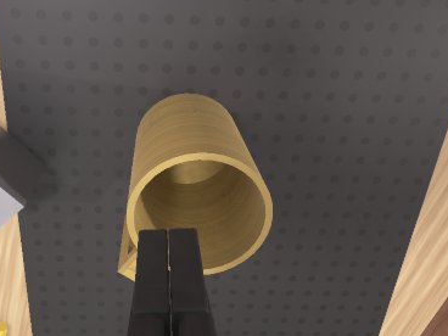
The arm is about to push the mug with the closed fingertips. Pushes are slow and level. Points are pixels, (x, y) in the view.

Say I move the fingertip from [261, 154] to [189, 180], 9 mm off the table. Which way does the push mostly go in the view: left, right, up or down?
left

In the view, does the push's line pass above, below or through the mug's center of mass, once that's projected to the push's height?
Below it

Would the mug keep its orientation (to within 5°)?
No.
